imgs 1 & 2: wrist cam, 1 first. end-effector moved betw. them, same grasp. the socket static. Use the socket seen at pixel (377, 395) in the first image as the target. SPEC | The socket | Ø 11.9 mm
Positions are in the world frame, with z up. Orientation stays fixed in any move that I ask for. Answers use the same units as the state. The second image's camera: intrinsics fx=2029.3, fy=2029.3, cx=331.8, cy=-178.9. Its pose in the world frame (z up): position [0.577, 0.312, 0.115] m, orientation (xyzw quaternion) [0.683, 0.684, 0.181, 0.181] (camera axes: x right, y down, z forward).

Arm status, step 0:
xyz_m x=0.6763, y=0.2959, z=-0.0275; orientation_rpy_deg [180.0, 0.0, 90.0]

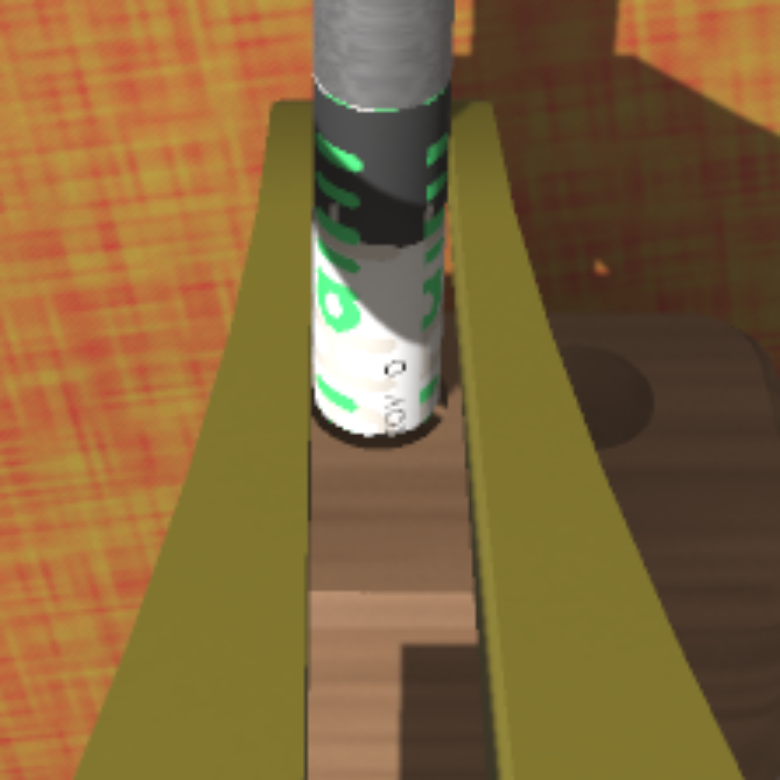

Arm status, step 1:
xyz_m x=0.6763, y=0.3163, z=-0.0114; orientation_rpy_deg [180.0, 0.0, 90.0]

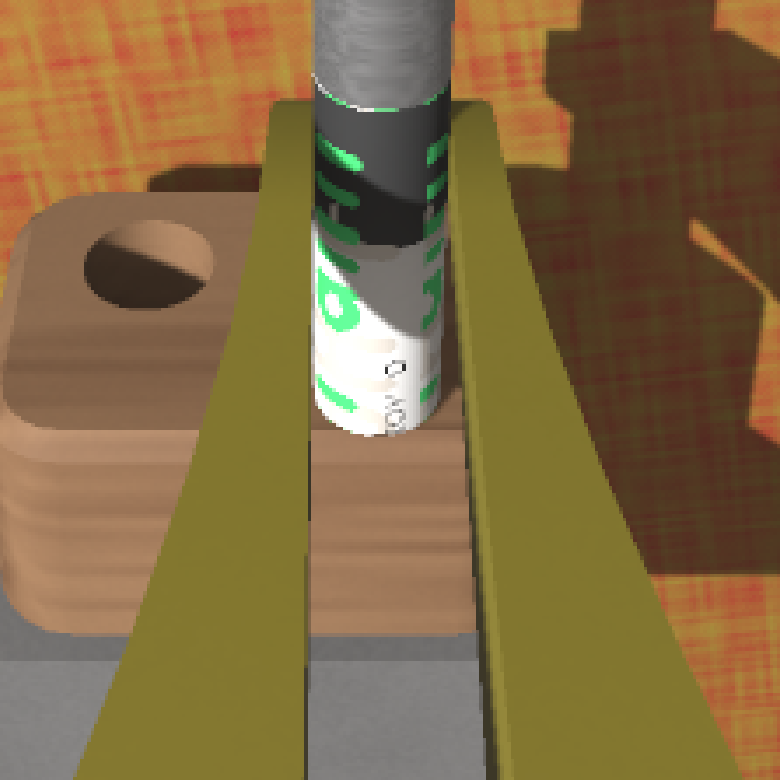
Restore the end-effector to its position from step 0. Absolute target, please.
x=0.6763, y=0.2959, z=-0.0275
